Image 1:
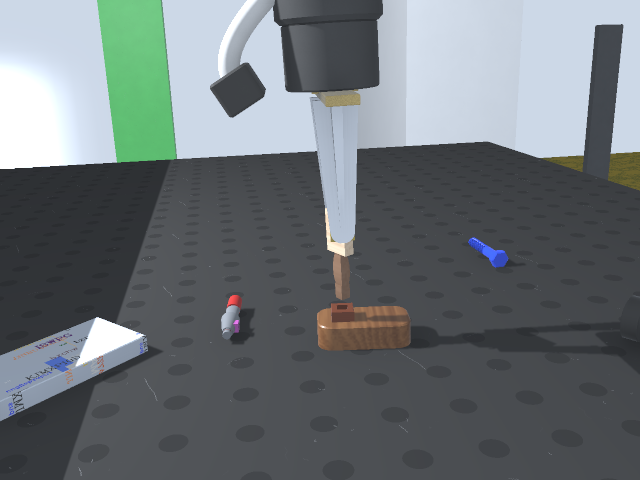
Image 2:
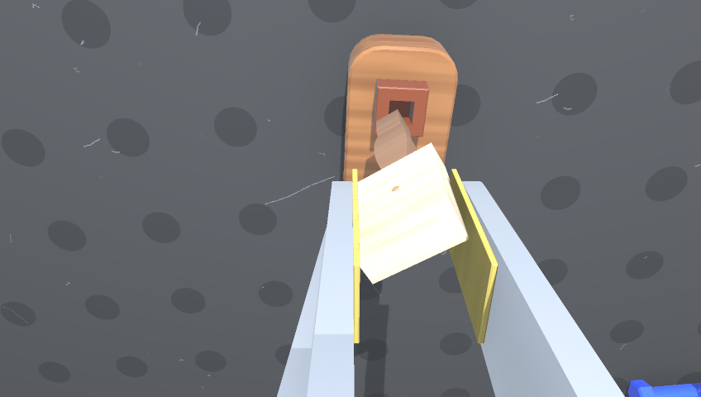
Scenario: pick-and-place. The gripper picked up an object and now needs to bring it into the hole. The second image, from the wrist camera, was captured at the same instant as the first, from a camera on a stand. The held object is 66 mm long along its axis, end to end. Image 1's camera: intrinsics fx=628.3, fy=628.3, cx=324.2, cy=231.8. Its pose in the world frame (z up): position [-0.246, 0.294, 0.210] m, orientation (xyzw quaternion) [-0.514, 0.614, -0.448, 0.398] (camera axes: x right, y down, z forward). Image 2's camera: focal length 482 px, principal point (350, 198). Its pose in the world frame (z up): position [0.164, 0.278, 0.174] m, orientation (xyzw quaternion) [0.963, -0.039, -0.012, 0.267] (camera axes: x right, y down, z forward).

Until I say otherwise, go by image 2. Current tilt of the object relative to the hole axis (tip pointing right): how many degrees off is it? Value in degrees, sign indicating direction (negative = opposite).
0.8
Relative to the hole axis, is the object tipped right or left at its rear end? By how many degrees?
0.8° left
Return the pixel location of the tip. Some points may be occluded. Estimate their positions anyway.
(392, 124)
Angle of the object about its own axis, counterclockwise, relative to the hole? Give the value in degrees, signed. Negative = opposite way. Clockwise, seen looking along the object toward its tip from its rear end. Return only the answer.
34.4
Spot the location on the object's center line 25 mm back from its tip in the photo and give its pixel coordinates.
(397, 158)
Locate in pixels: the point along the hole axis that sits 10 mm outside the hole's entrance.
(403, 124)
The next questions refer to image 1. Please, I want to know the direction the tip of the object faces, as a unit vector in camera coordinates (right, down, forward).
[0.06, 0.95, 0.31]
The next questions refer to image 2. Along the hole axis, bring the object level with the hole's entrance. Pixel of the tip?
(390, 114)
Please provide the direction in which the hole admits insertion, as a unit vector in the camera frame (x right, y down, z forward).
[0.00, -0.51, 0.86]
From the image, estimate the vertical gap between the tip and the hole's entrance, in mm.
9.1
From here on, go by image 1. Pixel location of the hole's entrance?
(342, 307)
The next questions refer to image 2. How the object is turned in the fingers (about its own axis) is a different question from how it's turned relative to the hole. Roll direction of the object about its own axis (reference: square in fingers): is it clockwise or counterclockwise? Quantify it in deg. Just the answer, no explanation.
31.7° counterclockwise
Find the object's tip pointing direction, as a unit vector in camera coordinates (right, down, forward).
[0.03, -0.48, 0.88]
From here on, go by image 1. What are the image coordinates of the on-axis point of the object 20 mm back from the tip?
(341, 271)
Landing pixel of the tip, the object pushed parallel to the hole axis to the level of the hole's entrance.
(343, 308)
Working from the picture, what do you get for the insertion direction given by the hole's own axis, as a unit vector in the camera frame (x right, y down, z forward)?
[0.03, 0.96, 0.28]
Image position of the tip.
(343, 297)
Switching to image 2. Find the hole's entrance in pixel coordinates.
(400, 112)
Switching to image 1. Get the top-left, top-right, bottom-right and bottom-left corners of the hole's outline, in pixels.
(336, 305), (347, 304), (348, 309), (337, 309)
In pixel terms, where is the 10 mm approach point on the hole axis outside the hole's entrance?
(342, 294)
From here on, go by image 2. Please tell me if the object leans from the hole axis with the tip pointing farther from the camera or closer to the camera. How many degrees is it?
2.4° farther
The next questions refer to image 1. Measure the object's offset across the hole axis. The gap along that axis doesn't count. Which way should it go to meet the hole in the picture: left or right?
Left
